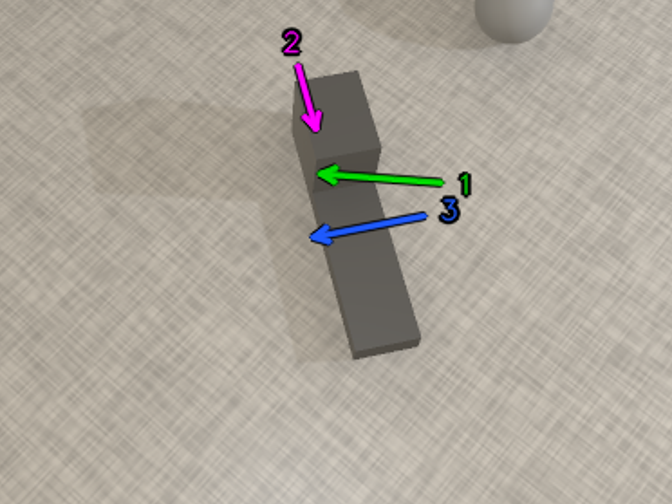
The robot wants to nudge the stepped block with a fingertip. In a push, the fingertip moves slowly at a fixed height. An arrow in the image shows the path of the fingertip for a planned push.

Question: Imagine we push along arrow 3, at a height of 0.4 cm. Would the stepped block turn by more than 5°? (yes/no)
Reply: yes
